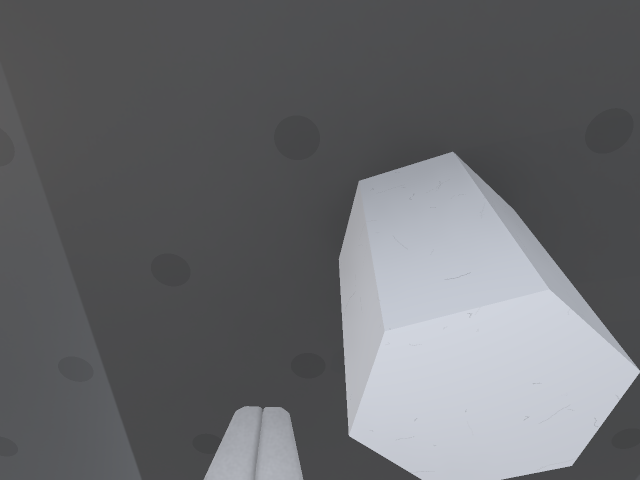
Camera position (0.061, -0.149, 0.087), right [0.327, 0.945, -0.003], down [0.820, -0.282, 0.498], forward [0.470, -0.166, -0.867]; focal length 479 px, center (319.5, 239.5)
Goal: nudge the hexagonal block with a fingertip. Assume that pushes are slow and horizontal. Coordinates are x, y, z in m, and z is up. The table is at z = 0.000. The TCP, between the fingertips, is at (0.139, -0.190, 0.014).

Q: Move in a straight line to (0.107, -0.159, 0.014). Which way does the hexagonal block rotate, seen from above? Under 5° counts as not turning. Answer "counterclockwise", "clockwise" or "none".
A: clockwise

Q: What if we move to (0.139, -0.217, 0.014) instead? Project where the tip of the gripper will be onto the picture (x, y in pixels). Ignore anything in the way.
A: (153, 441)
